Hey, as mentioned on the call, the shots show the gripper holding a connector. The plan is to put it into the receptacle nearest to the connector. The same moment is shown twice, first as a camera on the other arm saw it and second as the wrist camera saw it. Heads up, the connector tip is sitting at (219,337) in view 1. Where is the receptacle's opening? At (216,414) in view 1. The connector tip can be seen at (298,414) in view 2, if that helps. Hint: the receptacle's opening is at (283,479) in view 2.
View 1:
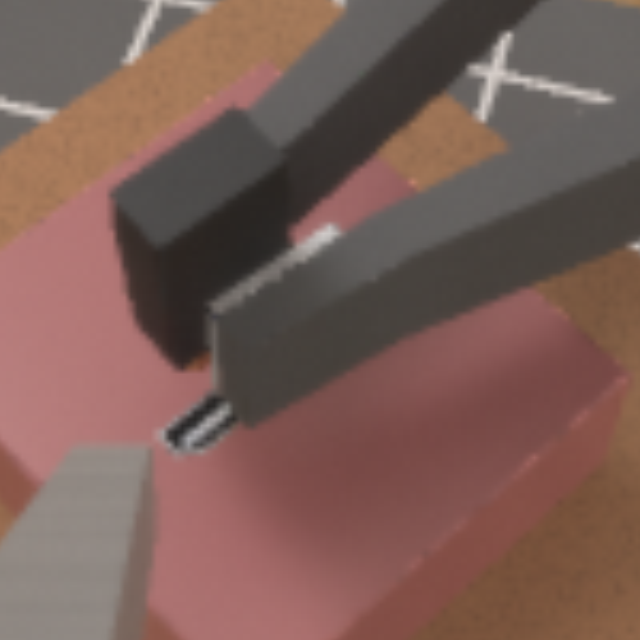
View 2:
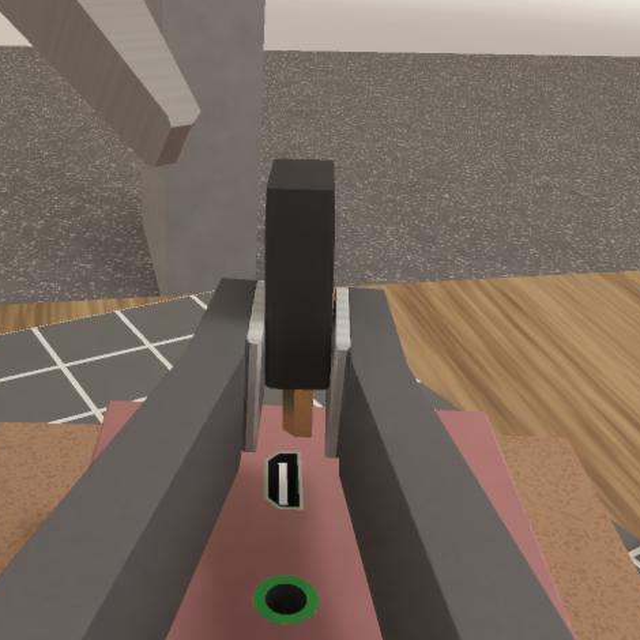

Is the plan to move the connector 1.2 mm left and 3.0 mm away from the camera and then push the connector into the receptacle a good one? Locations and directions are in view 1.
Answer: No. That move goes the wrong way. Tilt the connector's top 4° away from the camera, pivoting on its tip. Twist it 4° counterclockwise, as seen from its top. Shift the connector 1.2 mm left and 3.0 mm toward the camera. Then slide it straight in.
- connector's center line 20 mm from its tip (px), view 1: (209,260)
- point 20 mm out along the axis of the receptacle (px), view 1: (209,338)
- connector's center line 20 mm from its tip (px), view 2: (300,297)
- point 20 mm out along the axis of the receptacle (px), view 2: (289,376)
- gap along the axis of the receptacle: 14.7 mm
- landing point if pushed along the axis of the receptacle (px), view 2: (293,489)
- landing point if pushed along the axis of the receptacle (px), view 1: (224,394)
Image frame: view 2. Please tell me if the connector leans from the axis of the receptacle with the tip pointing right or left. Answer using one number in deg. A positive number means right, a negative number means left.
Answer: 2
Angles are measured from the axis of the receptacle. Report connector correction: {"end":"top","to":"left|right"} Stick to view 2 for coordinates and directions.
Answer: {"end":"top","to":"right"}
